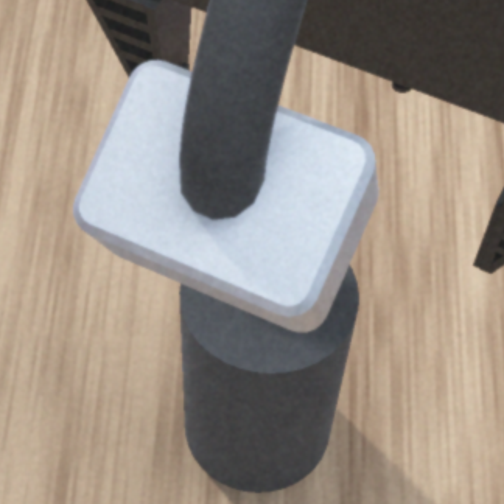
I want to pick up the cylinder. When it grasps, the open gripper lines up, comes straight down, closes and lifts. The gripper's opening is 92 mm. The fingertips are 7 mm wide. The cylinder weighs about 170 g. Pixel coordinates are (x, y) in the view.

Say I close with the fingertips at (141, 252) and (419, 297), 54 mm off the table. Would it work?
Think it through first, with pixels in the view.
Way in: clear.
The fingers overlap it by 34 mm from their tips.
They only catch its edge, so the first finger pushes it aside.
Answer: No
